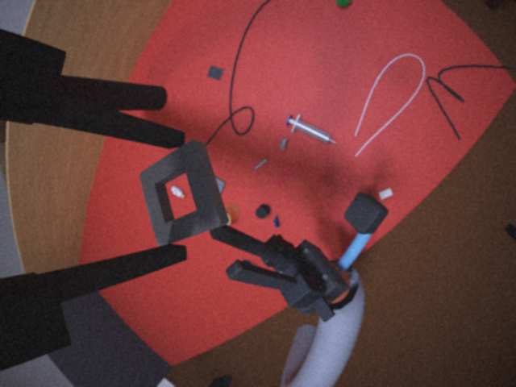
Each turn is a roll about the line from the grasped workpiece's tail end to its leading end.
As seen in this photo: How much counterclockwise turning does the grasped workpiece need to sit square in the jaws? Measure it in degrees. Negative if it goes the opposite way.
-19
